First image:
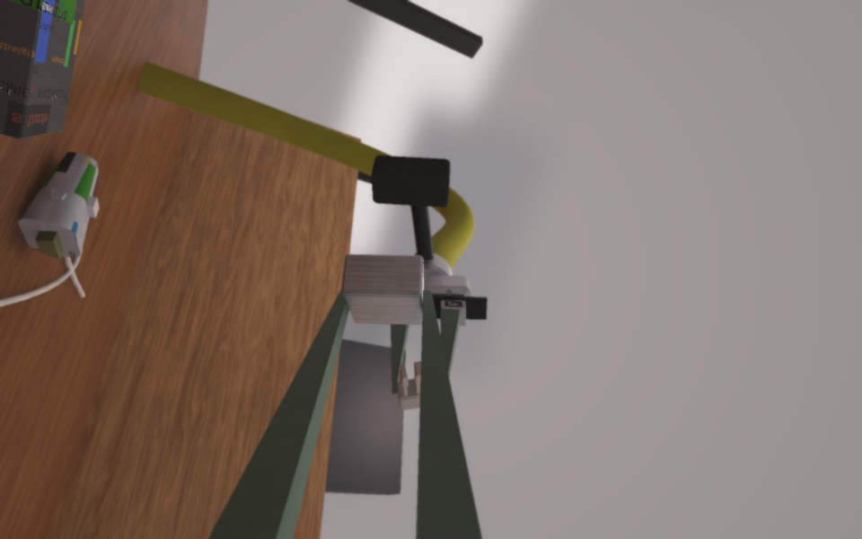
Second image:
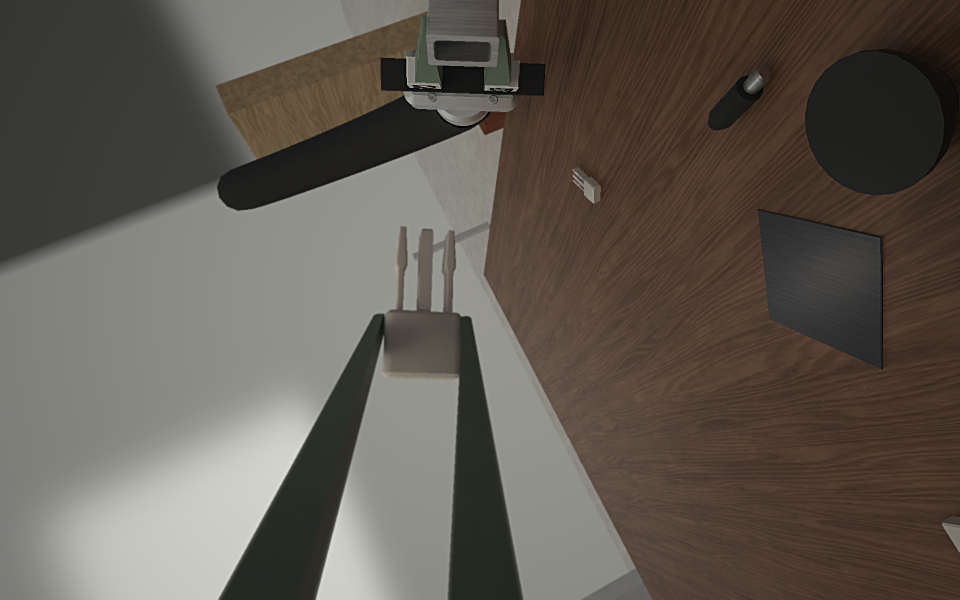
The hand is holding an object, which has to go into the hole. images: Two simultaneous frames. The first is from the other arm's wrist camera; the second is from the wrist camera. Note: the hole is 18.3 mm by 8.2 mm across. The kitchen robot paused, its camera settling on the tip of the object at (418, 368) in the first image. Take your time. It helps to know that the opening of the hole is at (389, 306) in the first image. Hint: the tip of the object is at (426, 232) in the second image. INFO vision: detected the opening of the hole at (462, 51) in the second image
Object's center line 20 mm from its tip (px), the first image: (419, 384)
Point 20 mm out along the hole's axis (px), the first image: (393, 325)
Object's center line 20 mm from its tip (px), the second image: (423, 300)
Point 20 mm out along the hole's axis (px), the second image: (460, 102)
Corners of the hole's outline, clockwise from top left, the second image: (433, 40), (492, 42), (490, 62), (434, 60)
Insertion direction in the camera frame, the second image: [0.01, -0.93, 0.35]
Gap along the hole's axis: 61.4 mm
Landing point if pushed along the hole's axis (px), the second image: (435, 65)
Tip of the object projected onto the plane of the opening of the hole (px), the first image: (415, 324)

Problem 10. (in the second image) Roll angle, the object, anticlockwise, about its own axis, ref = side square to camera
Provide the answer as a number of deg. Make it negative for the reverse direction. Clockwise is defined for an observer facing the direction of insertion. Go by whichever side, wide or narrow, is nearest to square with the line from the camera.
-6

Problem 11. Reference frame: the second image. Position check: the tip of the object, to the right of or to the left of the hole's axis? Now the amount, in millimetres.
8.5 mm left

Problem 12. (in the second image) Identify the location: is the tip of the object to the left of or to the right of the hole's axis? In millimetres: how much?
8.5 mm left

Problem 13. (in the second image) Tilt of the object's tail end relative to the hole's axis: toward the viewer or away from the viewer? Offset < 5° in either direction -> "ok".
Away

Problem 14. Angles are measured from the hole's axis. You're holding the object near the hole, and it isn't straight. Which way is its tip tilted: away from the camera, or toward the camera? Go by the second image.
toward

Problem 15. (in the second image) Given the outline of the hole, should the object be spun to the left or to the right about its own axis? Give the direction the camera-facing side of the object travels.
Left

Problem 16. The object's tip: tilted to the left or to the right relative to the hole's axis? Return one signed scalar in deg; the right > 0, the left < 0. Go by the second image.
-1

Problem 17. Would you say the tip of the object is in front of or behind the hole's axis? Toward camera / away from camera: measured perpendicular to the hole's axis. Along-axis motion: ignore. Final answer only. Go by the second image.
Behind

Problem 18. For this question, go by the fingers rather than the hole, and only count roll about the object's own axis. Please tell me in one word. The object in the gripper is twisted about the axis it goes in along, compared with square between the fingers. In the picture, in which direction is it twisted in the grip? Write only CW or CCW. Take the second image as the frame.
CW

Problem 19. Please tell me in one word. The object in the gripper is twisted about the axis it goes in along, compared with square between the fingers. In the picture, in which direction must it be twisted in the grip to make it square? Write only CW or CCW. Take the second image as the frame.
CCW

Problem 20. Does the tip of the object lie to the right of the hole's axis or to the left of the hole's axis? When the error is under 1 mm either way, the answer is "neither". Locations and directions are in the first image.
Right

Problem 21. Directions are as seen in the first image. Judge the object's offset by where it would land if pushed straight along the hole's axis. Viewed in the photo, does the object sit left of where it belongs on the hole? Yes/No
No
